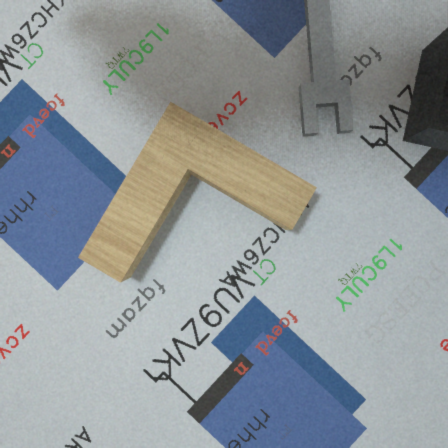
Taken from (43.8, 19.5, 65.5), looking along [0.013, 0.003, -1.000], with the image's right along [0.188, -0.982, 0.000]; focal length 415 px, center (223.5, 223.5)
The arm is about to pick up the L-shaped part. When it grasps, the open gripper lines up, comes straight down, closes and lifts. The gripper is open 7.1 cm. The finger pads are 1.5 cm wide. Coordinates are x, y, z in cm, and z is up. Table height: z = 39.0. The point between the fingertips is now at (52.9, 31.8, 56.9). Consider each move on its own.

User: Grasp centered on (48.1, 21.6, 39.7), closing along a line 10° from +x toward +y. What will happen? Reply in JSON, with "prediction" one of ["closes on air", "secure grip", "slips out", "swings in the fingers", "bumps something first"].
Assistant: {"prediction": "secure grip"}

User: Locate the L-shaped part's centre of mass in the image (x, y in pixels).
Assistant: (190, 188)

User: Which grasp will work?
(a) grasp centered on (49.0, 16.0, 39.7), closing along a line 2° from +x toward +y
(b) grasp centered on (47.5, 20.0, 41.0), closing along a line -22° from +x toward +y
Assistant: (b)

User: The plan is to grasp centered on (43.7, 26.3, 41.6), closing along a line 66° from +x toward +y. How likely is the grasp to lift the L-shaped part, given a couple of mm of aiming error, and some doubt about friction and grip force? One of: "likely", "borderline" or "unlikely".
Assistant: borderline

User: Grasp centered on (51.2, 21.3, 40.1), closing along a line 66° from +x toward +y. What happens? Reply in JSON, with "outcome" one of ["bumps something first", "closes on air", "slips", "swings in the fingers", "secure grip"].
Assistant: {"outcome": "closes on air"}

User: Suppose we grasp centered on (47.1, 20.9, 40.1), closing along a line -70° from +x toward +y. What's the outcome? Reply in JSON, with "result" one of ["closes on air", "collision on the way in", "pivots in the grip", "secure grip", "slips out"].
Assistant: {"result": "collision on the way in"}

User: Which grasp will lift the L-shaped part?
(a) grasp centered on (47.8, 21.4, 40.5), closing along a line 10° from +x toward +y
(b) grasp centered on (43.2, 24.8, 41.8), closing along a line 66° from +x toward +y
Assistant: (a)
